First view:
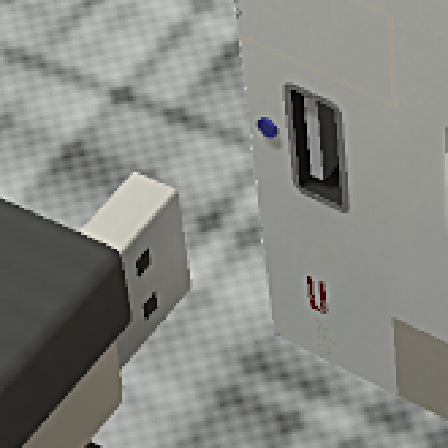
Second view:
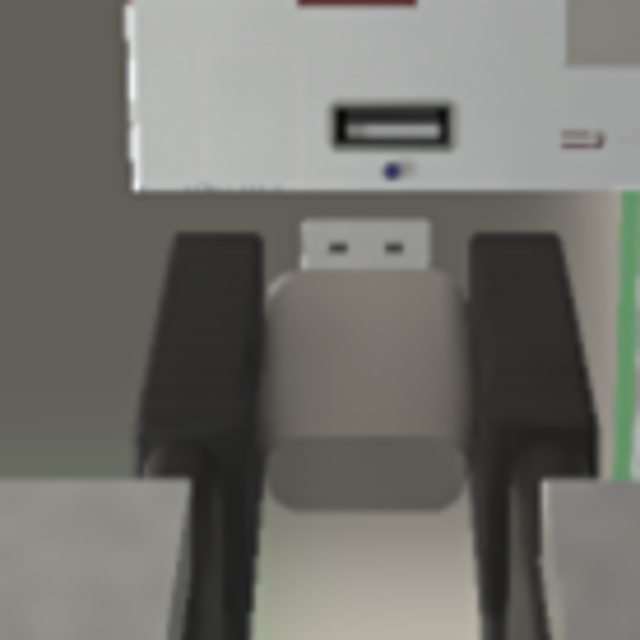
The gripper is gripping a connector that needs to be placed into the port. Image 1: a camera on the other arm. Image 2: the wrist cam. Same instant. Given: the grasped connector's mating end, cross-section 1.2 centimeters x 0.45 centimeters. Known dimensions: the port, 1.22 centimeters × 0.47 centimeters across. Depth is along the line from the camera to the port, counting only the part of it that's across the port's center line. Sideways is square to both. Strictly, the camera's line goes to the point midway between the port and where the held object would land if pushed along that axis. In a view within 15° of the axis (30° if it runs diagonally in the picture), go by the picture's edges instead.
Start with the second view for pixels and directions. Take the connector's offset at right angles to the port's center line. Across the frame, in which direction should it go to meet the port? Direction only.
right

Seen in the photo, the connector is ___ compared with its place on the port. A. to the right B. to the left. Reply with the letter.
B

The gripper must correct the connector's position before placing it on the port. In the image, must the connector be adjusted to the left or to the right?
To the right

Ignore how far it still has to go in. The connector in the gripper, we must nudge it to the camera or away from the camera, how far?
To the camera, 3.6 mm.

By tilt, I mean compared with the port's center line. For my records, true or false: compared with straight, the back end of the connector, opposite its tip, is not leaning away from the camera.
True

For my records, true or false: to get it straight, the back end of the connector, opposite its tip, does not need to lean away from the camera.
False
